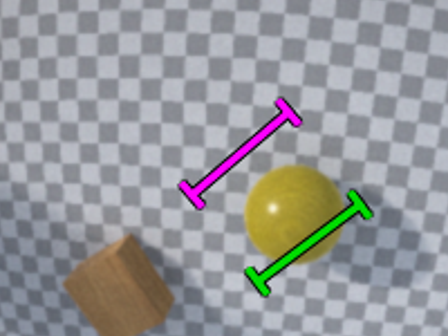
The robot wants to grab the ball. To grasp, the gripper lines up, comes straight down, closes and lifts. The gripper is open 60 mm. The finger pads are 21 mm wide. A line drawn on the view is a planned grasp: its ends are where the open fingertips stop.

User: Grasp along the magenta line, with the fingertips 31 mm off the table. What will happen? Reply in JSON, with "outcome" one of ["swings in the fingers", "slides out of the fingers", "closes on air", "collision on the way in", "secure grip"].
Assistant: {"outcome": "closes on air"}
